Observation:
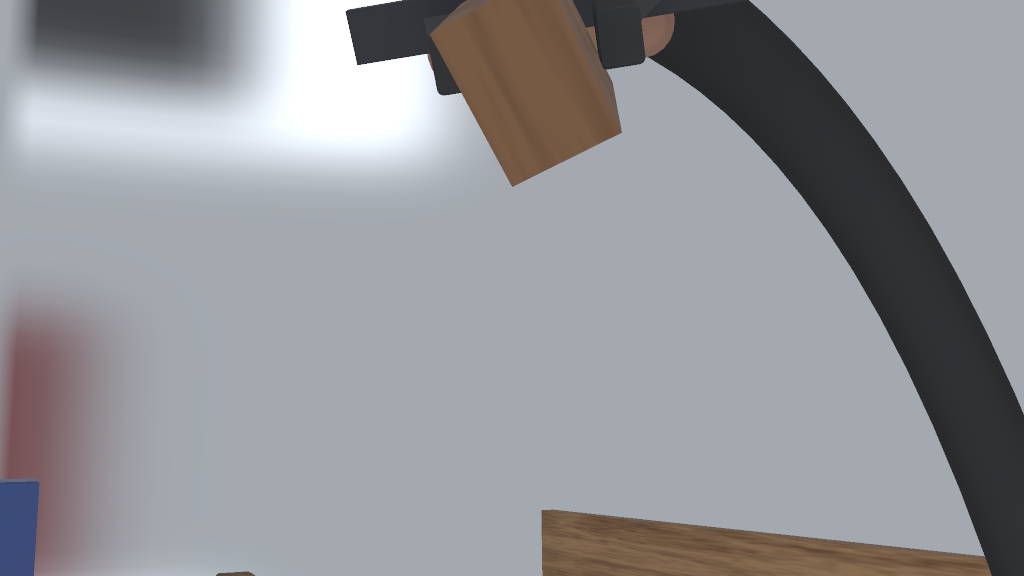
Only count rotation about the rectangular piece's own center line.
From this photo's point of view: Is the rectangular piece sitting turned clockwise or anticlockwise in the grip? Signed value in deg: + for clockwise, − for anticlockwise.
-18
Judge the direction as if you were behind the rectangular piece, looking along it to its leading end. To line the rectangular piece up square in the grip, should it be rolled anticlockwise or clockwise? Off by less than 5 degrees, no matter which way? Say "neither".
Anticlockwise
